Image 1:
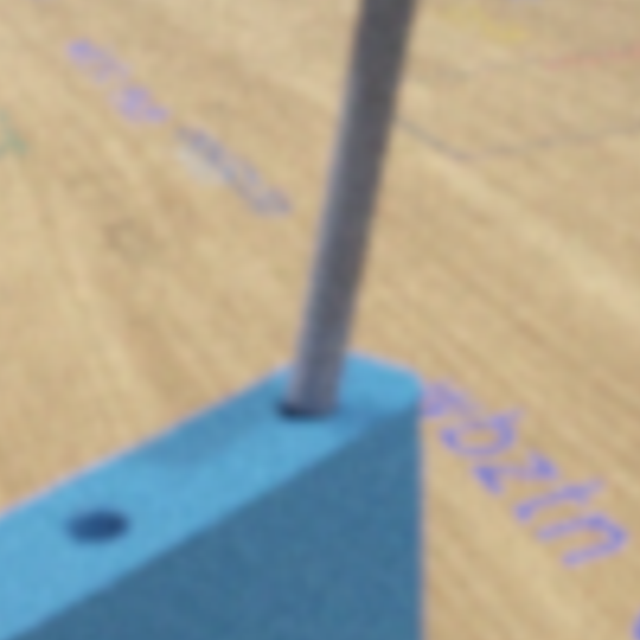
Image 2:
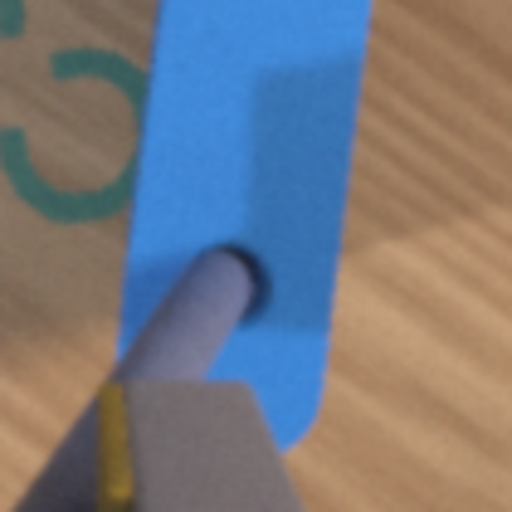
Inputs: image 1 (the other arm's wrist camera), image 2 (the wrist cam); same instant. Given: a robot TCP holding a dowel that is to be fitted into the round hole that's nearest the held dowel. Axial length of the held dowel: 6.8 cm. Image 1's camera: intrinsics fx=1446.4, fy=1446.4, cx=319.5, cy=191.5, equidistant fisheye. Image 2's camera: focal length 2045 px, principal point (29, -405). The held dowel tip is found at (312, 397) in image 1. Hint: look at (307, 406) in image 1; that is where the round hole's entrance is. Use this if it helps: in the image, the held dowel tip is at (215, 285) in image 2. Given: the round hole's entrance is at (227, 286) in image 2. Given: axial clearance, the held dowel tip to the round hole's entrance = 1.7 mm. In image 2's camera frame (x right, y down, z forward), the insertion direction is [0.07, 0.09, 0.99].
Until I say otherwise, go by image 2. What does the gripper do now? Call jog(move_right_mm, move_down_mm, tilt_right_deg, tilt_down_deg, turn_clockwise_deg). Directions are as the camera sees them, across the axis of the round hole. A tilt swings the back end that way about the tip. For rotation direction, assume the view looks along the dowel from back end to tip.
jog(1.1, 0.5, 12, -3, 0)
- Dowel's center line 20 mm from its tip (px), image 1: (341, 247)
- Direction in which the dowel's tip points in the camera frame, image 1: [-0.17, 0.90, 0.39]
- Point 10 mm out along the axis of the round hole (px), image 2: (230, 315)
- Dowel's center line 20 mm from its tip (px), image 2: (168, 359)
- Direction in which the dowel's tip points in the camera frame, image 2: [0.28, 0.03, 0.96]
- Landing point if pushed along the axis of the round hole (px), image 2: (215, 281)
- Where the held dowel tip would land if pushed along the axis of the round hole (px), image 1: (313, 410)
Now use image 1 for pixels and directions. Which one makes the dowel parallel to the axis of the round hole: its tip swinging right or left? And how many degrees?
12° right
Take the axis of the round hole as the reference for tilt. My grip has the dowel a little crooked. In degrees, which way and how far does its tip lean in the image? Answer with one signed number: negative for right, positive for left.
12°
